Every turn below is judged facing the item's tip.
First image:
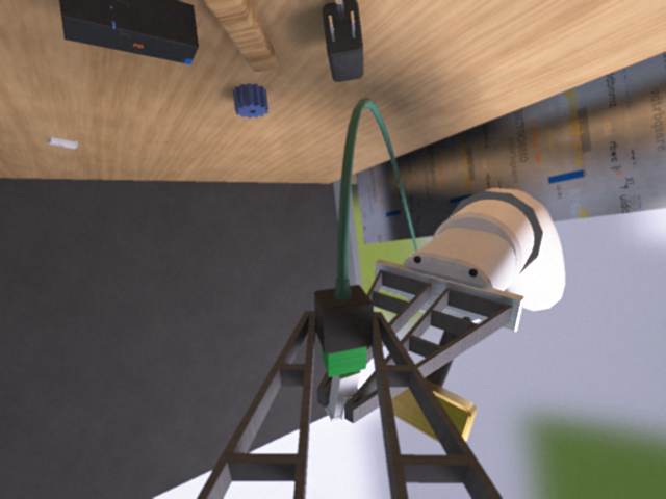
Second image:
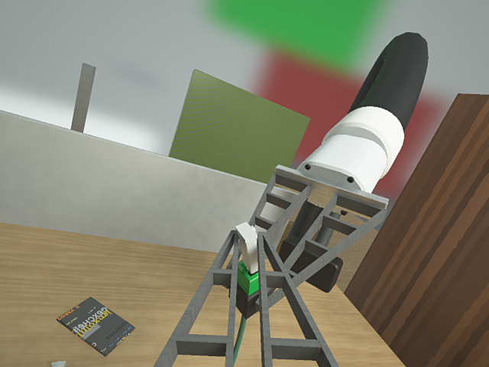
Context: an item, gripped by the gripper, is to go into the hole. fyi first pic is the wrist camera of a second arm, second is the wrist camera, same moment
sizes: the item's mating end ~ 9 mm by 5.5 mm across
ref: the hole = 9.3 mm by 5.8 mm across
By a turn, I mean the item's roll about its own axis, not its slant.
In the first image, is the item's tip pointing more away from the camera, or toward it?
Toward
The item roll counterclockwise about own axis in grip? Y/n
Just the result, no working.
No
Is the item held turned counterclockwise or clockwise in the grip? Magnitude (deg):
Clockwise, 28°
